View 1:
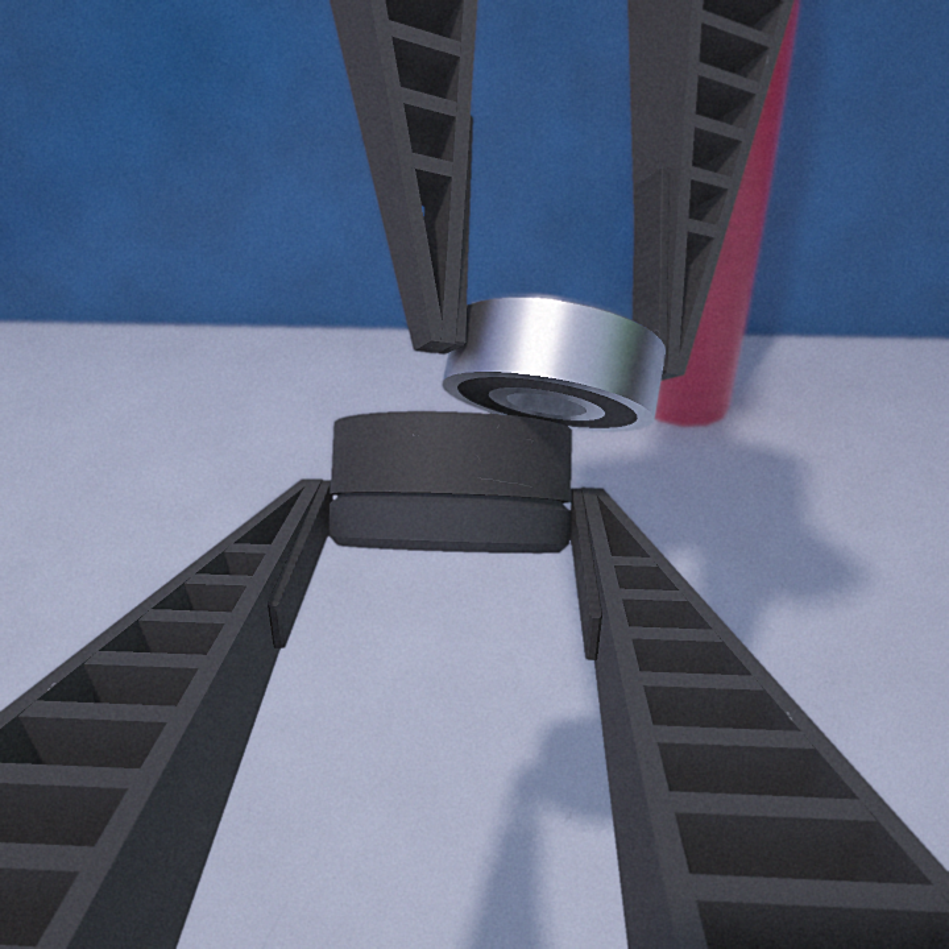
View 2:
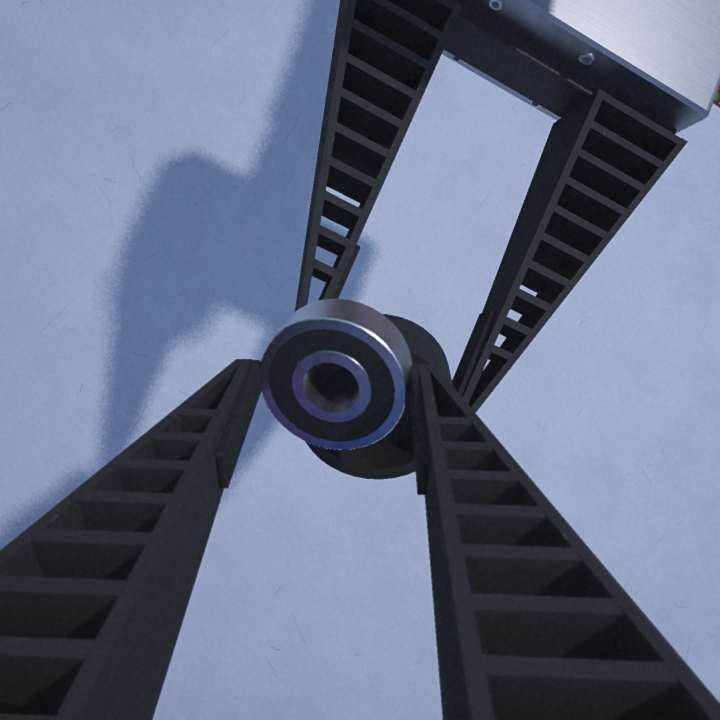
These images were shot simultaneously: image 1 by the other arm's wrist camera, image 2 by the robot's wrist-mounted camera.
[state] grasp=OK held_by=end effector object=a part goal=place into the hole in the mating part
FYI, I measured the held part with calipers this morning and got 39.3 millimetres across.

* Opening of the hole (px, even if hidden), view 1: x=453, y=429
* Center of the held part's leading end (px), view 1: x=546, y=404
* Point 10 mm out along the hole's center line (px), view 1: x=455, y=380
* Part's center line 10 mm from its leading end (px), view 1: x=555, y=353
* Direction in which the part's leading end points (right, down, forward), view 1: [-0.19, 0.97, -0.12]
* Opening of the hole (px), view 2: x=376, y=417
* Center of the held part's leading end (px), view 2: x=341, y=364
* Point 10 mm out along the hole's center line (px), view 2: x=376, y=437
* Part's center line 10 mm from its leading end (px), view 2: x=333, y=382
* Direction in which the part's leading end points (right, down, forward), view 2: [0.19, -0.45, 0.87]
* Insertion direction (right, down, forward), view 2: [0.03, -0.48, 0.88]
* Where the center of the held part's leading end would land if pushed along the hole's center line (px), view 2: x=342, y=359
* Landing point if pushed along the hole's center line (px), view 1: x=545, y=422
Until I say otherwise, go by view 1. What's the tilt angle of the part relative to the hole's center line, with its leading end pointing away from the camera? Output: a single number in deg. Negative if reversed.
-3
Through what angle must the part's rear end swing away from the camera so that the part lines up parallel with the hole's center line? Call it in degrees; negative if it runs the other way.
-3
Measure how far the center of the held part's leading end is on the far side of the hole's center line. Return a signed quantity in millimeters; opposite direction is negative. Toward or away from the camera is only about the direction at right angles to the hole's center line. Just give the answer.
-13.3
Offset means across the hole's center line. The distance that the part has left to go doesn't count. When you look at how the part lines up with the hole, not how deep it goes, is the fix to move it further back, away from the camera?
Yes
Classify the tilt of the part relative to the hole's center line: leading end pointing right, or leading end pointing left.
Left
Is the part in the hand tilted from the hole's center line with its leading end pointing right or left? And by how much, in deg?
9° left
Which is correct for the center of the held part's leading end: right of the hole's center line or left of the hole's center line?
Right
